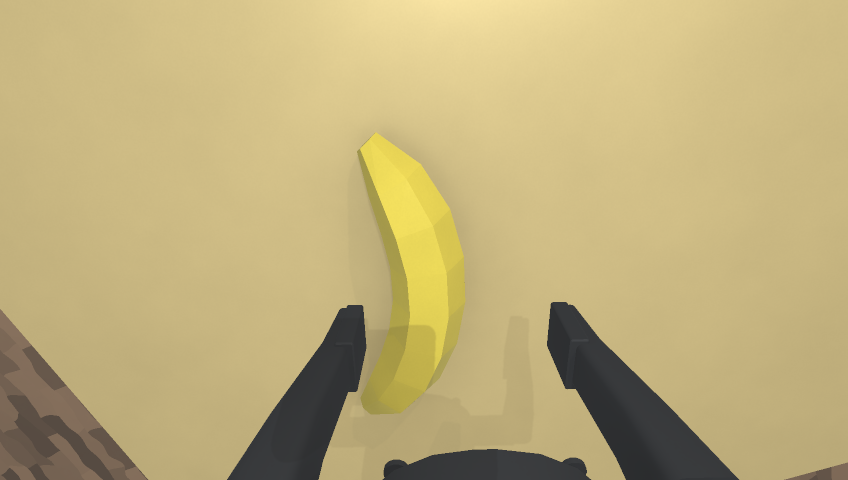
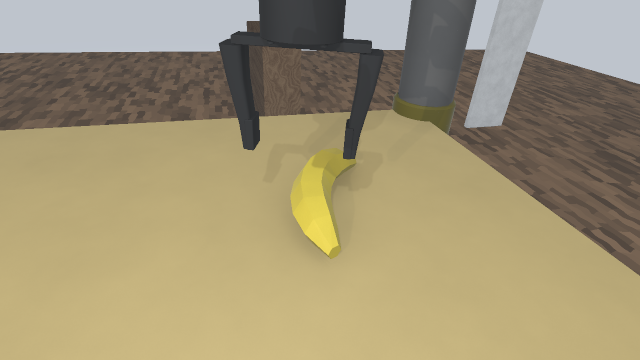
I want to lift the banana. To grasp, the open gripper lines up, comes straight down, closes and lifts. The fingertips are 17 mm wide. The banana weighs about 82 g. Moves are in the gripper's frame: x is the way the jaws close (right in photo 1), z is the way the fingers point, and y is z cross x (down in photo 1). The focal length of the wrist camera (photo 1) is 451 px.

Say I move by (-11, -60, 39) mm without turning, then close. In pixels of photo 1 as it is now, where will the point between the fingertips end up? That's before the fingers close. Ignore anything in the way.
(424, 149)

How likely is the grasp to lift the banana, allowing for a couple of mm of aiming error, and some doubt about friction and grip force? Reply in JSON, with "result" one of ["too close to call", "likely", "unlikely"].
{"result": "unlikely"}
